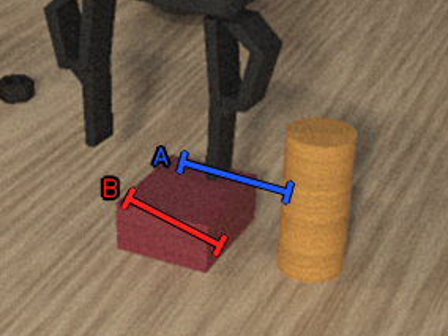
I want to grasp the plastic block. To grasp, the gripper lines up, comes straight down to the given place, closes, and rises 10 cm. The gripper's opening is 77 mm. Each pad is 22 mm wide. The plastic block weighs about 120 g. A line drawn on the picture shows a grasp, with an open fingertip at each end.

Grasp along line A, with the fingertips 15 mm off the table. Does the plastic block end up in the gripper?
No.
